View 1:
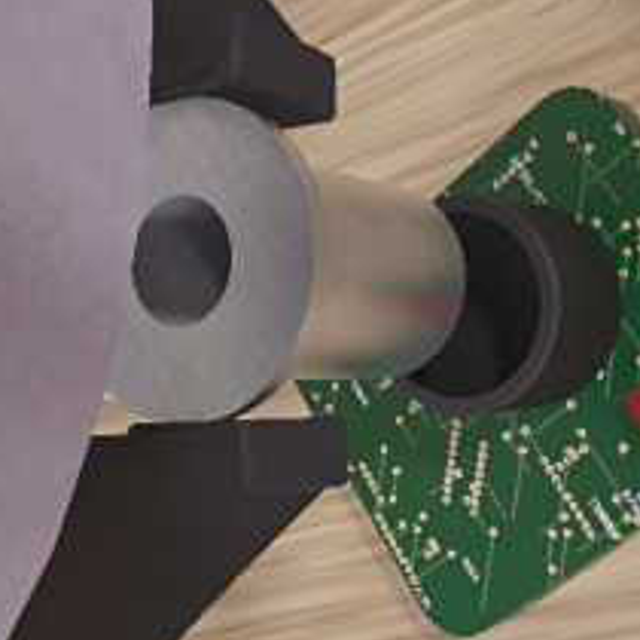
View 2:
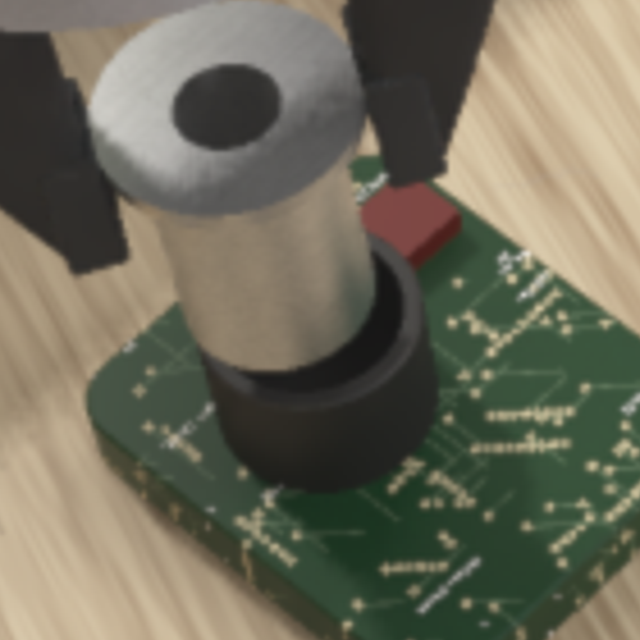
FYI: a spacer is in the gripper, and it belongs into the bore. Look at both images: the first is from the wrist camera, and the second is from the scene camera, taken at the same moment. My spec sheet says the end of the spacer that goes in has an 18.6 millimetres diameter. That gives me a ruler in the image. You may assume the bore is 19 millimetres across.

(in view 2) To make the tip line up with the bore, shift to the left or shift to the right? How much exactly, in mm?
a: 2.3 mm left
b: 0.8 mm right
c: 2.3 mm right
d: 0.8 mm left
c
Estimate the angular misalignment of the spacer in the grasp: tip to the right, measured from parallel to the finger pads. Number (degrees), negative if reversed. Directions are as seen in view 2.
-1
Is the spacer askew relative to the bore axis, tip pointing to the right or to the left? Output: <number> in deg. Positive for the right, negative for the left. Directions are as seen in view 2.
2
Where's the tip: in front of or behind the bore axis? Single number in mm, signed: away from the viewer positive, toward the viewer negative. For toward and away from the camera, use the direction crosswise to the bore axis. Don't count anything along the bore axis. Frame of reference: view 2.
-3.2
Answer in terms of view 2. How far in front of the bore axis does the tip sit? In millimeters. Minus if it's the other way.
3.2
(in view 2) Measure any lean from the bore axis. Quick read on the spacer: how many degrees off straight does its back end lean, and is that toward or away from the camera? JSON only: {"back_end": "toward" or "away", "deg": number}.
{"back_end": "away", "deg": 2}
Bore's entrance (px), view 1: [456, 305]
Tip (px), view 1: [380, 281]
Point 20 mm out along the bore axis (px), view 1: [341, 302]
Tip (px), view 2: [279, 291]
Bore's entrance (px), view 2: [308, 312]
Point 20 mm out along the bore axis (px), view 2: [282, 195]
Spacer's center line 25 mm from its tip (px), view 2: [234, 133]
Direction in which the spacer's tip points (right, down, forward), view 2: [0.01, 0.58, 0.82]
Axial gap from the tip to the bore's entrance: 9.1 mm
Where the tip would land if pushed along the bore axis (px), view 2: [291, 343]
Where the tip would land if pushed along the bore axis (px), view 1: [429, 284]
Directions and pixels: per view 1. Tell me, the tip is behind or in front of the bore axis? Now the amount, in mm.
Behind, 3.4 mm
